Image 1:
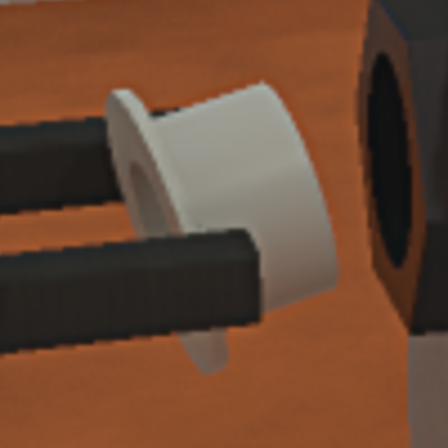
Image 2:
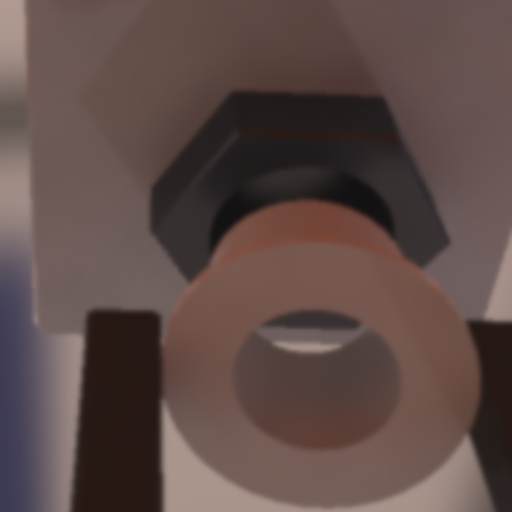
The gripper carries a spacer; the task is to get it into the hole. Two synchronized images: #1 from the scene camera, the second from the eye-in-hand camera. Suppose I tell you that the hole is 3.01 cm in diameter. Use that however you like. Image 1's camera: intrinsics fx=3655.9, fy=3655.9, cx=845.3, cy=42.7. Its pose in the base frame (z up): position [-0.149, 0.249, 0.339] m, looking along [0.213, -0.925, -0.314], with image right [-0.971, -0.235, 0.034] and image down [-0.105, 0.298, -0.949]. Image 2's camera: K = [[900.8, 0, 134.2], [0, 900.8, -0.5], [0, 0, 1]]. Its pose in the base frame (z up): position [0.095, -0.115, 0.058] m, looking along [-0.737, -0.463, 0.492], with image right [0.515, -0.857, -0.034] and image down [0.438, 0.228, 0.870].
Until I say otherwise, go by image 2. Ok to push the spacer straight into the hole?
Not yet. Swing the spacer's back end 3° to the right and 14° away from the viewer, pivoting on its leading end. Shift the spacer 0.5 mm to the right and 2.6 mm away from the viewer. Then slide it straight in.
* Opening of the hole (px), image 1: (389, 159)
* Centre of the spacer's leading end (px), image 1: (296, 186)
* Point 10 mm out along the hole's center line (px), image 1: (317, 165)
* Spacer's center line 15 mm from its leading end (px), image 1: (192, 222)
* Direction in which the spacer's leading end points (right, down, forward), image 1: [0.89, -0.31, 0.34]
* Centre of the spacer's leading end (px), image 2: (307, 290)
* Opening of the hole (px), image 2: (301, 239)
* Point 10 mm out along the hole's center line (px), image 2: (310, 286)
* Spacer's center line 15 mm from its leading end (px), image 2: (313, 357)
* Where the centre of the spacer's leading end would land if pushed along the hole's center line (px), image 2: (295, 228)
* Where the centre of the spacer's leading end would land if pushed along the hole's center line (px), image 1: (391, 178)
